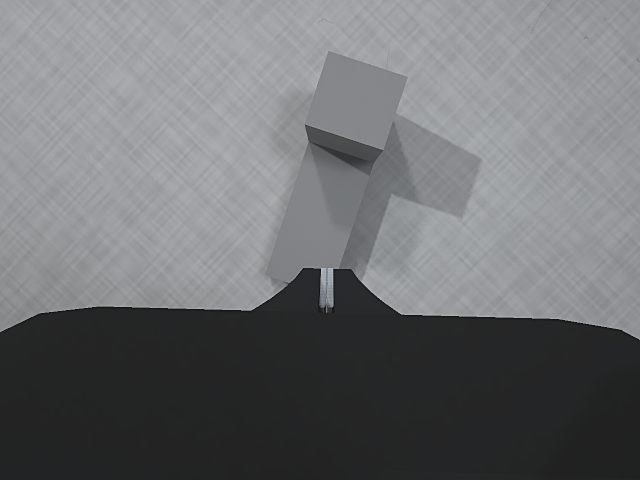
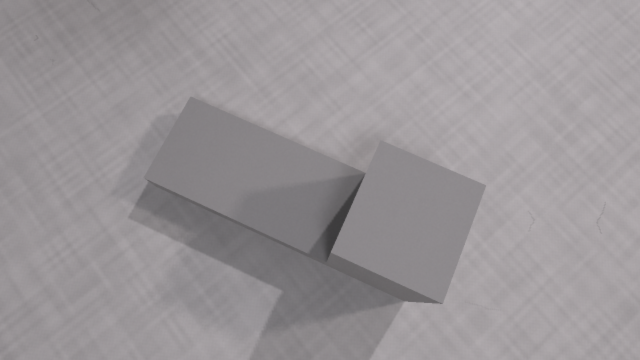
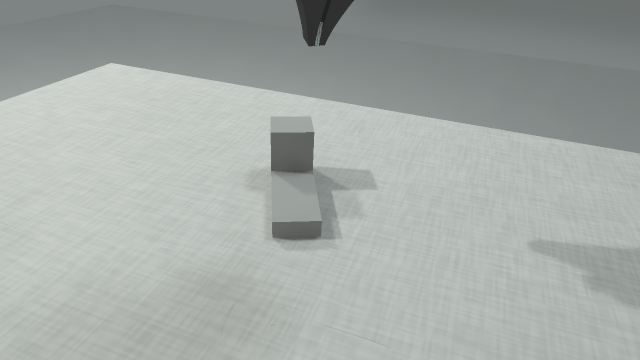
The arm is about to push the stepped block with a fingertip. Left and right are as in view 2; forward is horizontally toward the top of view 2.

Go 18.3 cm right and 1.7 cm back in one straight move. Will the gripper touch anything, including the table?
No
